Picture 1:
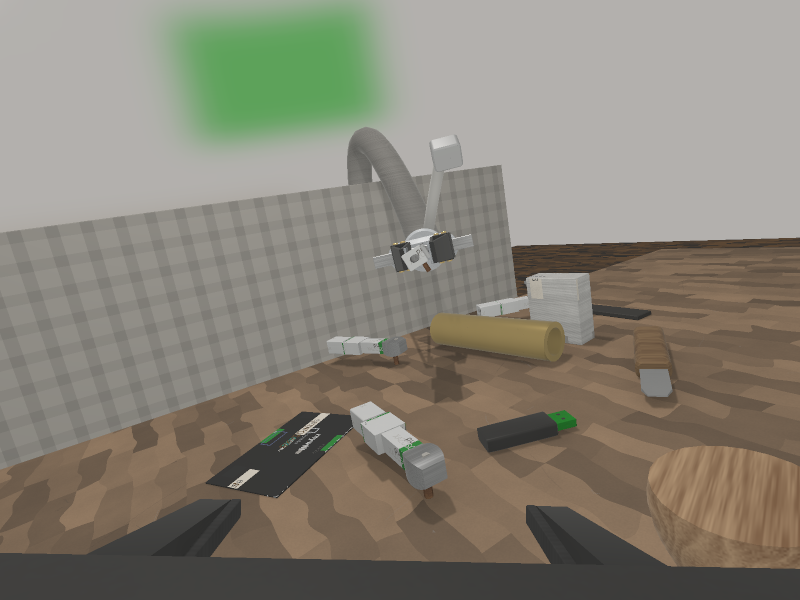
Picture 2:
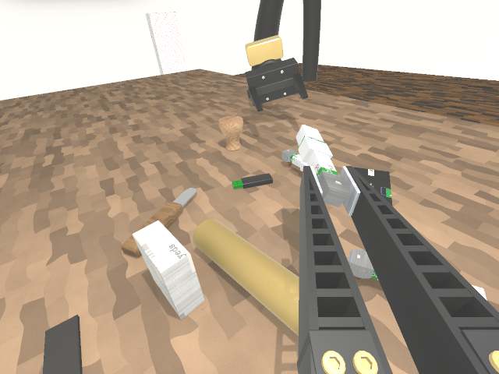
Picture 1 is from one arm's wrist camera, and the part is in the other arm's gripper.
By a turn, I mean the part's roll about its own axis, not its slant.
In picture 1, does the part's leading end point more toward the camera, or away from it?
toward
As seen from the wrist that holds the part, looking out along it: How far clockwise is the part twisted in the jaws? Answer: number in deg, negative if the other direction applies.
20
